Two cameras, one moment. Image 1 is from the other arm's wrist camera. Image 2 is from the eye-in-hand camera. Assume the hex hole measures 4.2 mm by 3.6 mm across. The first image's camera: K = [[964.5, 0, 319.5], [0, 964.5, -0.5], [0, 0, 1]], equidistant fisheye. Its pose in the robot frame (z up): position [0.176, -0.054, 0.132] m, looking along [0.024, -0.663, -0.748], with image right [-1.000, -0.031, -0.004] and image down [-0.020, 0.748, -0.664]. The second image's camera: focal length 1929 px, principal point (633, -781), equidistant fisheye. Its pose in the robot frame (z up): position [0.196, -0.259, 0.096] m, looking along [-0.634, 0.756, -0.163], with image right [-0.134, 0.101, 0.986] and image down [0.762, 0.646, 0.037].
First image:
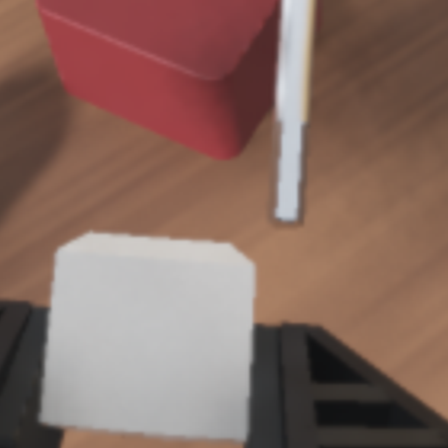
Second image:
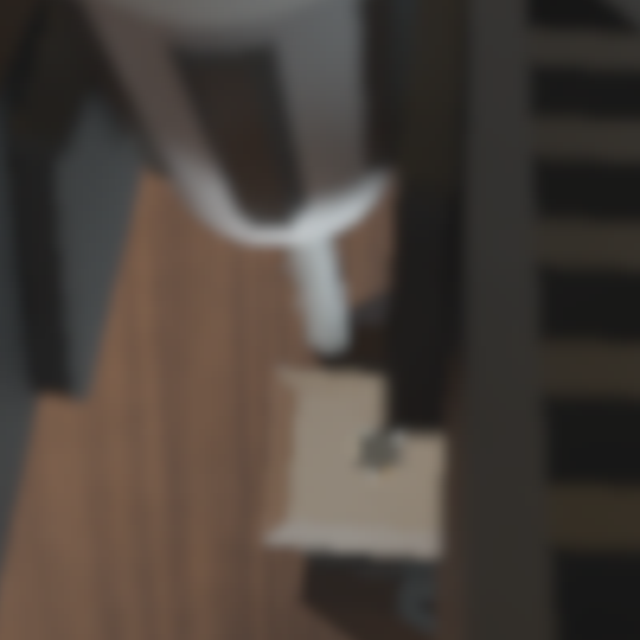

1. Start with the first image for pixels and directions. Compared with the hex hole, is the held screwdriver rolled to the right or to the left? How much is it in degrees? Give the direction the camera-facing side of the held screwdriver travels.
Unclear from this view: somewhere between 19° left and 17° right. A closer look or another angle would help.

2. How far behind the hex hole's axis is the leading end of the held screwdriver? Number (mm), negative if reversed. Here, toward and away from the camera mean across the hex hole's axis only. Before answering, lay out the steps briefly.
Leading end at (285, 225), hex hole at (176, 253)
Gap along the axis ≈ 4.5 mm
Pushed straight in, it lands at (283, 271)
Its miss has a component of 11.4 px away from the viewer
Scale that way ≈ 2.32 px/mm
Offset = 11.4 / 2.32 = 4.9 mm
Final answer: 4.9

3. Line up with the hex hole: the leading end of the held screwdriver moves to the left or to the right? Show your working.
Leading end at (285, 225), hex hole at (176, 253)
Gap along the axis ≈ 4.5 mm
Pushed straight in, it lands at (283, 271)
Its miss has a component of 107.9 px to the right
Scale that way ≈ 11.24 px/mm
Offset = 107.9 / 11.24 = 9.6 mm
Final answer: Left
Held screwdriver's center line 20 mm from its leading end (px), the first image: (297, 34)
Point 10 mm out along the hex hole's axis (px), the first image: (185, 145)
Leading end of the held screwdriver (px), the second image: (327, 333)
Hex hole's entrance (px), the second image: (379, 450)
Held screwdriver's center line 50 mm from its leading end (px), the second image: (303, 242)
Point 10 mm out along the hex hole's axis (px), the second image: (381, 446)
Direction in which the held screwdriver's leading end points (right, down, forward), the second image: [-0.12, 0.64, 0.76]
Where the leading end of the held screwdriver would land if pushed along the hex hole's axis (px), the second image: (328, 338)

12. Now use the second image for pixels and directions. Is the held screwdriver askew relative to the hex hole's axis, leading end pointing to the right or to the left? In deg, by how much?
Right, 1°
